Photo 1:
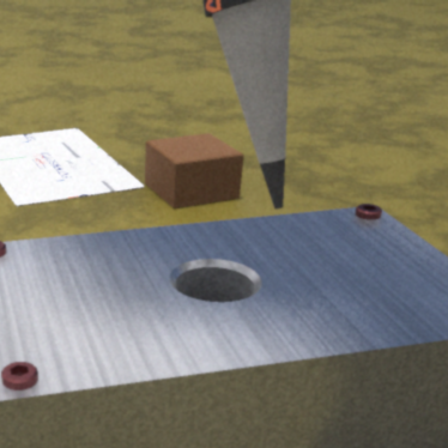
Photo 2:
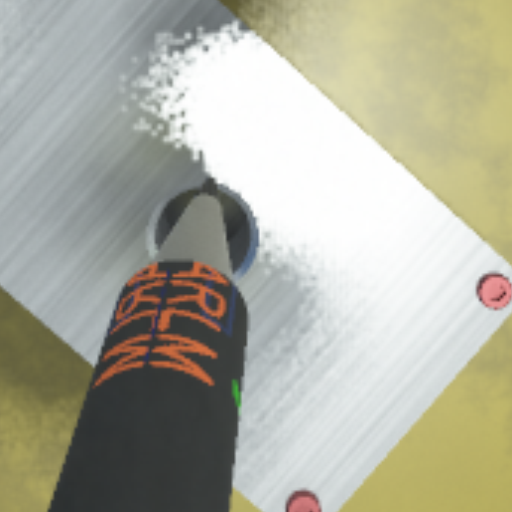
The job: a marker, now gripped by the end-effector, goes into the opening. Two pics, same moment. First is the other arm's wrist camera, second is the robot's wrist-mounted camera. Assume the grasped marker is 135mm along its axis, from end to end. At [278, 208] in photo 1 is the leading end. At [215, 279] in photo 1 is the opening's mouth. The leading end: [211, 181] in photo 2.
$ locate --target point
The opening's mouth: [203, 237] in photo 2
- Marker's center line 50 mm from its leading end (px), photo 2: [167, 386]
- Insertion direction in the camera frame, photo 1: [0.01, 0.83, 0.55]
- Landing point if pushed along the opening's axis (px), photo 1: [266, 299]
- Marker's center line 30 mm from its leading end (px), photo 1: [256, 47]
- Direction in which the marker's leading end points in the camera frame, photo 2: [0.03, -0.35, 0.94]
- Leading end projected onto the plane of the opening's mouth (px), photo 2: [211, 164]
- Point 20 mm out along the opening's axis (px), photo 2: [201, 262]
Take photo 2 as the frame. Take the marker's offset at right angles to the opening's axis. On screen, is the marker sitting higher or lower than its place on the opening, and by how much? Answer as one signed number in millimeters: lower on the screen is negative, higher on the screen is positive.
+13 mm
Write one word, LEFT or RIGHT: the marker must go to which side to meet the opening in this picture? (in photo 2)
LEFT
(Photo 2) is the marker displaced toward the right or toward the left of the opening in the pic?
toward the right
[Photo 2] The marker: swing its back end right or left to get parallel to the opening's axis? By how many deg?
Right, 5°
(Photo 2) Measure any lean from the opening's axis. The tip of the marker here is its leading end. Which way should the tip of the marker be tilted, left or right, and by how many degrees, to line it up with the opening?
Left, 5 degrees
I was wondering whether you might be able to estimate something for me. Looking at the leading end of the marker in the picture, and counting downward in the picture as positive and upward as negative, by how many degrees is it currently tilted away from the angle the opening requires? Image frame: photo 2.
-18°
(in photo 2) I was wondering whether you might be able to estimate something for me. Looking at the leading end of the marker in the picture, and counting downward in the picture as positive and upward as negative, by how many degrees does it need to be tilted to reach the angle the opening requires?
+18°
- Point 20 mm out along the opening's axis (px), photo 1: [222, 194]
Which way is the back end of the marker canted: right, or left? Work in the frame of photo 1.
It's canted left.
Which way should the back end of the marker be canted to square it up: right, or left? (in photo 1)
It should be canted right.
